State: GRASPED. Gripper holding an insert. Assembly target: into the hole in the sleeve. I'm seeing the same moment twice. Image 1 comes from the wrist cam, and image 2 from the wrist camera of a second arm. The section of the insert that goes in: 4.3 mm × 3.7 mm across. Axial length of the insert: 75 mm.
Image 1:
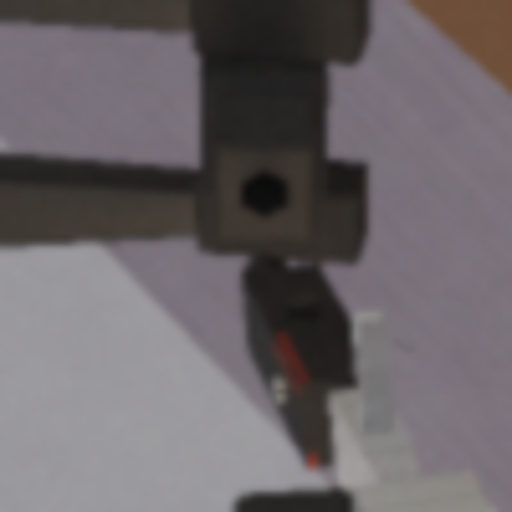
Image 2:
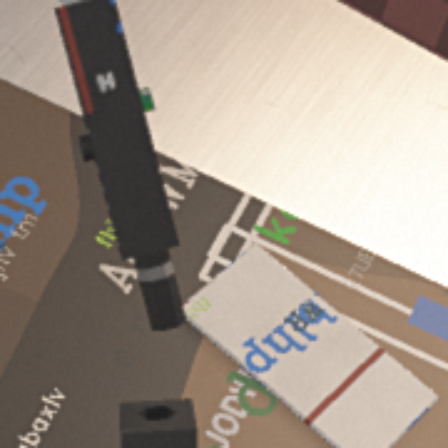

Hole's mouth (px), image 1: (265, 194)
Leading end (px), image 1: (265, 275)
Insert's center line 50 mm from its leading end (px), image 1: (377, 482)
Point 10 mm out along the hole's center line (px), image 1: (265, 248)
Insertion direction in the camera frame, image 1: [-0.06, -0.53, 0.85]
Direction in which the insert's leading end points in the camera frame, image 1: [-0.21, -0.34, 0.92]
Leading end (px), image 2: (169, 326)
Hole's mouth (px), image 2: (157, 413)
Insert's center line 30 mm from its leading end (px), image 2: (101, 68)
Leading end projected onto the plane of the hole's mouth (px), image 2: (173, 412)
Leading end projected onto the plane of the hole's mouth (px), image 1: (264, 214)
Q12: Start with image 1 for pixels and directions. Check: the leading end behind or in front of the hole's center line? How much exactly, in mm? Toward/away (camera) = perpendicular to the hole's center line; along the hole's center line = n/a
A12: Behind, 2.0 mm
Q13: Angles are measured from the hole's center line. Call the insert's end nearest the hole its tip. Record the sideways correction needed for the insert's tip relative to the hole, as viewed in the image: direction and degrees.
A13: Right, 9°
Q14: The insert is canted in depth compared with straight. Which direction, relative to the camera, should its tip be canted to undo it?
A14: Toward the camera
